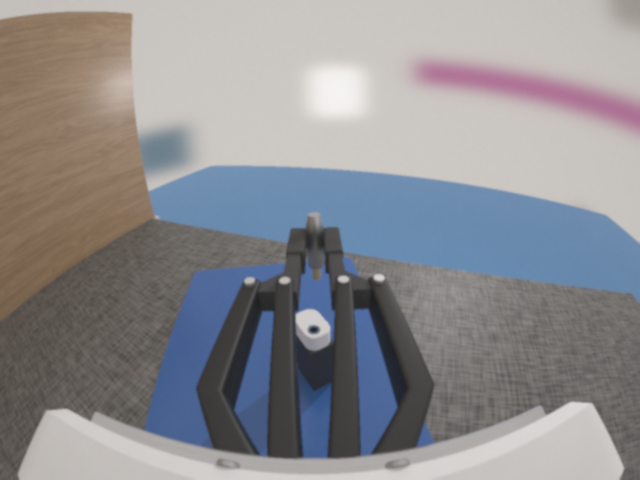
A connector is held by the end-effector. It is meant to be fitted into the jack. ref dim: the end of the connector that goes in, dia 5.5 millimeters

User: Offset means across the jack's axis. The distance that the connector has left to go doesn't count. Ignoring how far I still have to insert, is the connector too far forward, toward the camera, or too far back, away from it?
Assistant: It's too far back.

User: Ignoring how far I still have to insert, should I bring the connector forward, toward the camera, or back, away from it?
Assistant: I should bring it forward.

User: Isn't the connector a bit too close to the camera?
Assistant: No

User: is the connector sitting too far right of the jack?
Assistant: yes

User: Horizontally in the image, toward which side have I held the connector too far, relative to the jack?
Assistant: The right.
